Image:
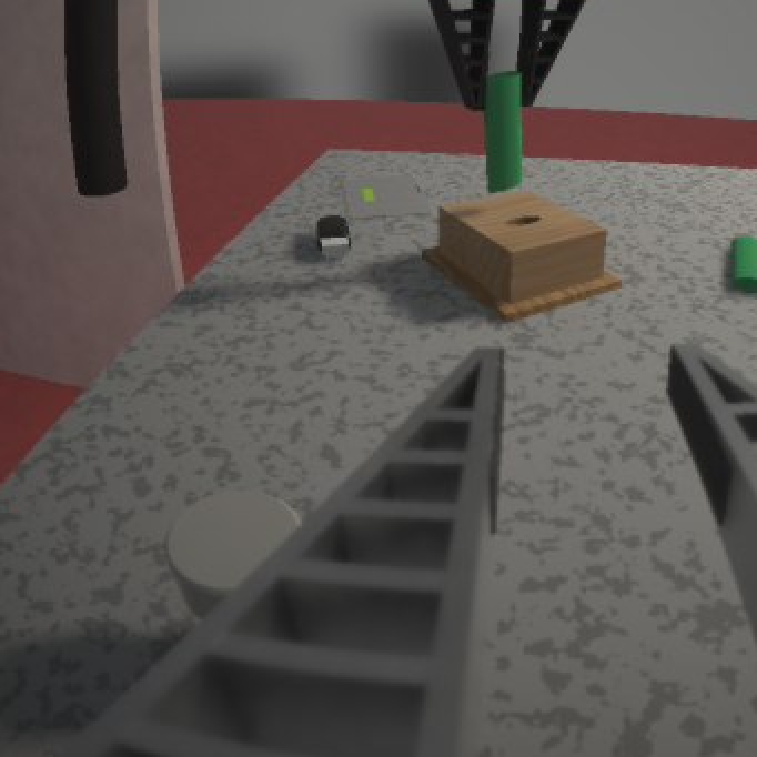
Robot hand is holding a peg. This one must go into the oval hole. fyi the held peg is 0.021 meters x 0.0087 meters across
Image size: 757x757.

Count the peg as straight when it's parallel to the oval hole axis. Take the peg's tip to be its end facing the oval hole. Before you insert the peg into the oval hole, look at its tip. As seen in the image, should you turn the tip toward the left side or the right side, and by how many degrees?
The left side, 3 degrees
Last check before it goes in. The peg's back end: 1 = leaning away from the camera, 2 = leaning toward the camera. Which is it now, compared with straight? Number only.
2
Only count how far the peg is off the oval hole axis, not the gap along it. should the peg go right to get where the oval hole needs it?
yes
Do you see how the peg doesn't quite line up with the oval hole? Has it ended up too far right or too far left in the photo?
It's ended up too far left.
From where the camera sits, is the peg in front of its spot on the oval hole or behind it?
behind
